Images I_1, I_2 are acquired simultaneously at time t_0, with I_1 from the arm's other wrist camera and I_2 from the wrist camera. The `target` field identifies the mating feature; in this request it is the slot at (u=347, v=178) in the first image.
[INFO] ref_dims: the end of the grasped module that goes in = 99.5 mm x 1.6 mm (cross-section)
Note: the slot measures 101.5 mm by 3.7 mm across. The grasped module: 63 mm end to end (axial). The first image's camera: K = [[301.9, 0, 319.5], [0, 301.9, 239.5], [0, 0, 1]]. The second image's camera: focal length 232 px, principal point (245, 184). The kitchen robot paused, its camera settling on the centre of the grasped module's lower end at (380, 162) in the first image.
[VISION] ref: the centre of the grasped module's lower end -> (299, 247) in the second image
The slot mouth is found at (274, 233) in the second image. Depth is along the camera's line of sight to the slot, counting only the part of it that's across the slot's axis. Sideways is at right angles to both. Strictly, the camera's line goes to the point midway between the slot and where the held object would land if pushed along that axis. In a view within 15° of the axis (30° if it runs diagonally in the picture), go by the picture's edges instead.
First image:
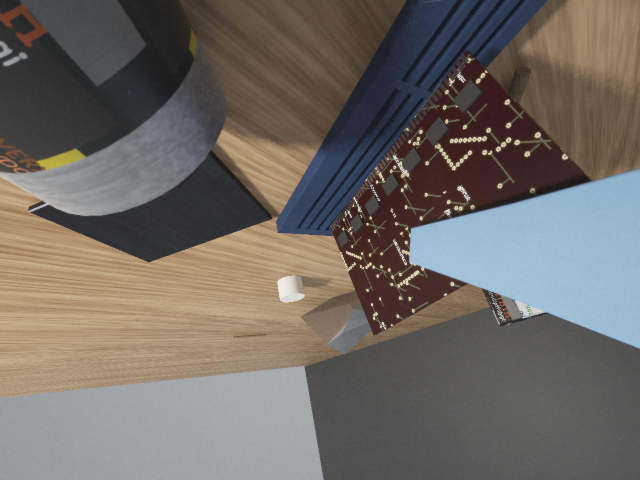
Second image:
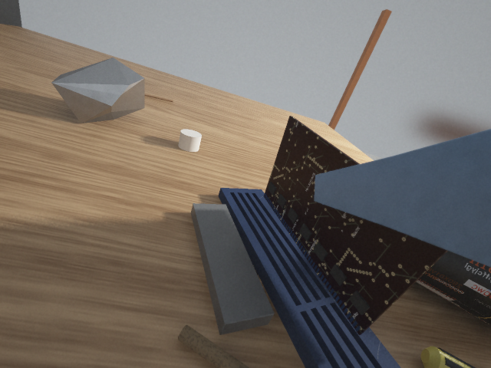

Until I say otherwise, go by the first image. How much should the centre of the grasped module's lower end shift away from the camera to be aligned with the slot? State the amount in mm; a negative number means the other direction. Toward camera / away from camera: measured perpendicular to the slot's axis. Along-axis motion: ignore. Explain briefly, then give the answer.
The first image: leading end at (380, 162), slot at (347, 178)
The second image: leading end at (299, 247), slot at (274, 233)
Let g be the gap along the axis, d the offset away from the first image's camera, and s the offset to the right in the first image
s ≈ 17.0 mm
In the first image it looks -1.9 mm out along the axis: 0.8 g + 0.6 d - 0.04 s = -1.9
In the second image it looks 17.2 mm across the axis (right is positive): -1.0 d + 0.01 s = 17.2
Solving: g = 11.2 mm, d = -17.0 mm
Final answer: 17.0
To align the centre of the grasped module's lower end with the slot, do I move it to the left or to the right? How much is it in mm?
left, 17.0 mm
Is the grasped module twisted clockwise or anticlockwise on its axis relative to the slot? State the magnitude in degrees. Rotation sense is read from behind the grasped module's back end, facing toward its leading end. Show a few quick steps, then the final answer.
Across its leading end, its midline runs from (333, 223) to (461, 58)
Matched to the slot, that would run from (333, 223) to (461, 58)
So it's rolled about 0°
Final answer: 0 deg
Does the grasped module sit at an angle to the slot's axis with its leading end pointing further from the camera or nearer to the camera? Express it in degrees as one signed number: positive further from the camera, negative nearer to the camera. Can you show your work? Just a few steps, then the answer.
Leading end at (380, 162)
50 mm back along its center line: (435, 259)
If it were straight, that would be at (420, 263)
The difference has a component of 1.7 px further from the camera
At about 0.86 px/mm, that's 1.7 / 0.86 = 2.0 mm
Its back end leans asin(2.0 / 50) = 2° that way, so its leading end points nearer to the camera
Final answer: -2
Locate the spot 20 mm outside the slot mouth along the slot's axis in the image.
(357, 209)
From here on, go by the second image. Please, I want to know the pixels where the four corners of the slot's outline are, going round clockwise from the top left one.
(244, 193), (248, 193), (320, 298), (315, 299)
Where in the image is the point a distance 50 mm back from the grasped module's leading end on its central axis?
(334, 178)
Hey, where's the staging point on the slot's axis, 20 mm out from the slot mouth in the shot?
(284, 211)
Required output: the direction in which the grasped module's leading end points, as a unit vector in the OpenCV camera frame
[-0.21, 0.82, 0.54]
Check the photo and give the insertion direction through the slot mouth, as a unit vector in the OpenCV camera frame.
[-0.29, 0.84, 0.45]
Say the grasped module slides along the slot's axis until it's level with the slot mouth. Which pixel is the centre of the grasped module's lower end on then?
(292, 260)
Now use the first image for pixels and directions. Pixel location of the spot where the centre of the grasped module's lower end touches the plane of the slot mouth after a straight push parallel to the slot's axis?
(373, 144)
